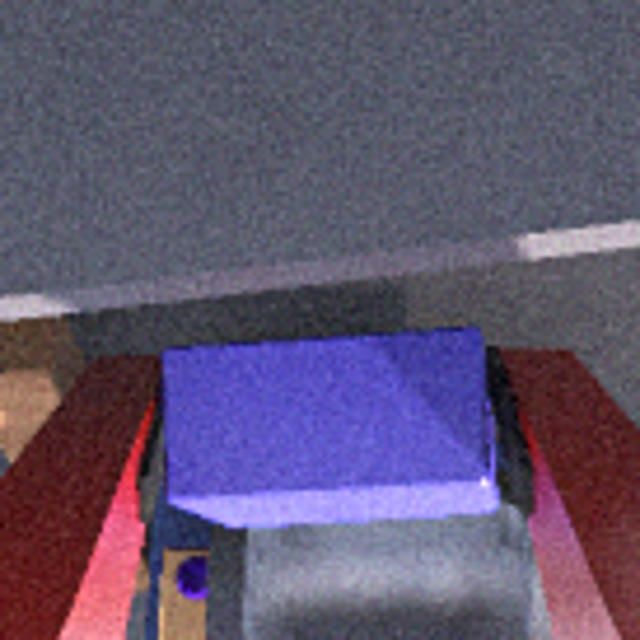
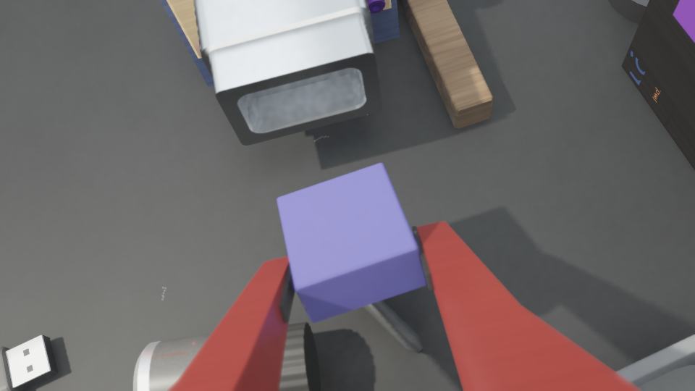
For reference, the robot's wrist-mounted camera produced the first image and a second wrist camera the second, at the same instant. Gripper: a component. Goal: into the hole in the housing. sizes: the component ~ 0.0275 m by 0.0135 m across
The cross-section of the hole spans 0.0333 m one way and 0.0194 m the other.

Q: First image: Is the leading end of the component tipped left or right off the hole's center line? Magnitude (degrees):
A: 4.8° right
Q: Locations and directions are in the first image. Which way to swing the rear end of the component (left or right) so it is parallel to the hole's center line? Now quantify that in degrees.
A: 4.8° right
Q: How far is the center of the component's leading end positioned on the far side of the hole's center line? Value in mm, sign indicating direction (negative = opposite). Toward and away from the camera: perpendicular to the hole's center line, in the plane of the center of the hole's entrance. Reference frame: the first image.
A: 1
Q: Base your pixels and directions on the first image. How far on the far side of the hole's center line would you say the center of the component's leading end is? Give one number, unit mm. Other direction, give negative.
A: 1
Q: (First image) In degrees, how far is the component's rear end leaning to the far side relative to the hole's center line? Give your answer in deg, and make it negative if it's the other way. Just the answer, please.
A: -21.0
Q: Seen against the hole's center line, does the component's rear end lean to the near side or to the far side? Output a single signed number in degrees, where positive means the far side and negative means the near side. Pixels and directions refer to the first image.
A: -21.0
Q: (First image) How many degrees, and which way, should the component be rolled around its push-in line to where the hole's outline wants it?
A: 2.0° clockwise.
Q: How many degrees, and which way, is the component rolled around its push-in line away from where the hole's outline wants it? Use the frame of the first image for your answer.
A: 2.0° counterclockwise.
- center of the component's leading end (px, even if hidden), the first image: (357,453)
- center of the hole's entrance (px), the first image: (387,577)
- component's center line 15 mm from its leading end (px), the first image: (341,436)
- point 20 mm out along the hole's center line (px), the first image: (383,502)
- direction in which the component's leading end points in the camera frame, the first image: [0.12, 0.23, 0.96]
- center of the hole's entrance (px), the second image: (303,102)
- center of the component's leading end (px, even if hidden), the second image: (335,198)
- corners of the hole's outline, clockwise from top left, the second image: (233,97), (359,65), (367,106), (253,135)
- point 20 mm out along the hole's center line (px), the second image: (318,165)
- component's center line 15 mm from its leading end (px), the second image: (348,239)
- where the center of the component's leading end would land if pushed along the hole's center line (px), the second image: (313,101)
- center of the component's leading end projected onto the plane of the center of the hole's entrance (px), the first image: (366,571)
